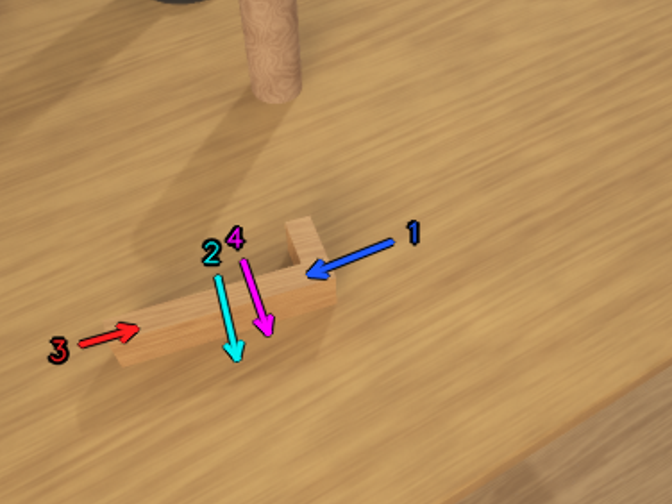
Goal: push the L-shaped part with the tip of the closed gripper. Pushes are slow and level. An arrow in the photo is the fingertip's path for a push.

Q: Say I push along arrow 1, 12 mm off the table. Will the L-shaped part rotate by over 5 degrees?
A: No.
